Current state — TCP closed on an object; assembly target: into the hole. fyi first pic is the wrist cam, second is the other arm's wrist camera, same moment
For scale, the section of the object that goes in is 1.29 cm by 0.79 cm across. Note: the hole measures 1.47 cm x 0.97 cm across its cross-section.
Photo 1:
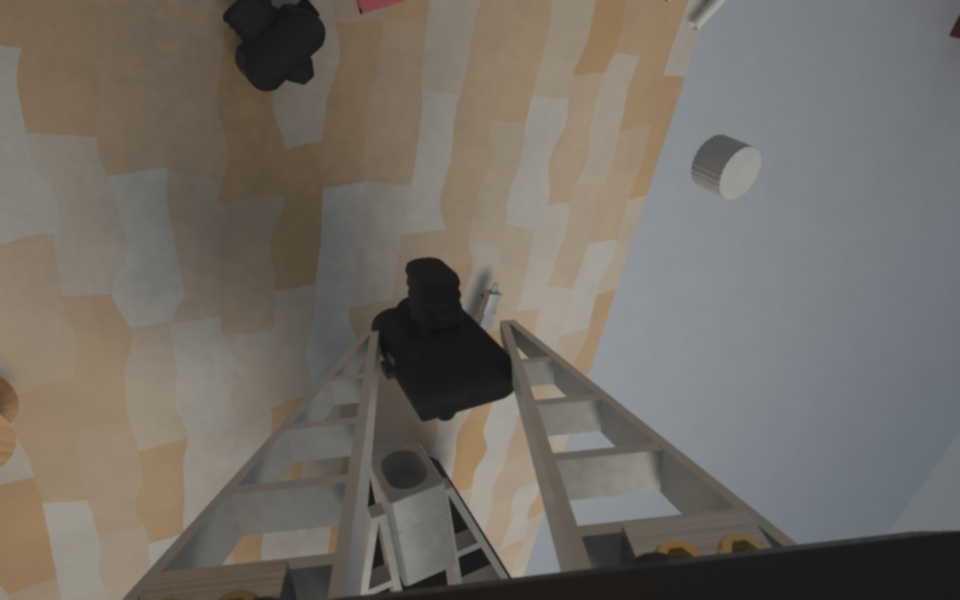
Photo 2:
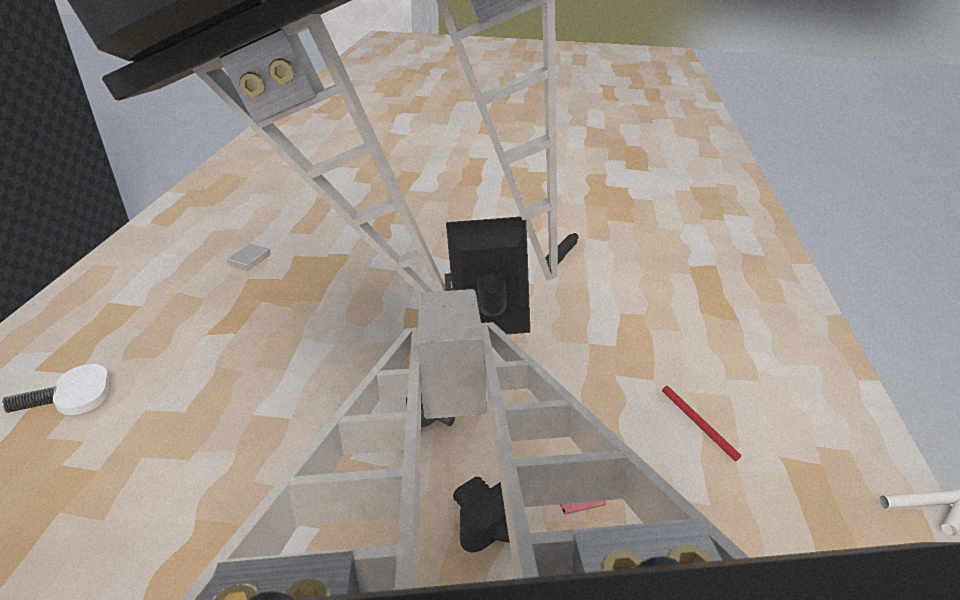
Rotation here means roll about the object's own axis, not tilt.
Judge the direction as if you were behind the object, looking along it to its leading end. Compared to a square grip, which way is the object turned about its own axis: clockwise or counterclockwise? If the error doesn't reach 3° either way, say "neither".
counterclockwise
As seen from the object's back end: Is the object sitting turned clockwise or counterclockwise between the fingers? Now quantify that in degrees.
18° counterclockwise
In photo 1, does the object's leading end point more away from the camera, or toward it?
away
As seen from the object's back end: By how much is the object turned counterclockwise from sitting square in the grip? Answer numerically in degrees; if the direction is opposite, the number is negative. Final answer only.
+18
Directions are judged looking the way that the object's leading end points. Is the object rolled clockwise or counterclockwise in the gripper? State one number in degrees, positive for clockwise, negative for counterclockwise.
-18
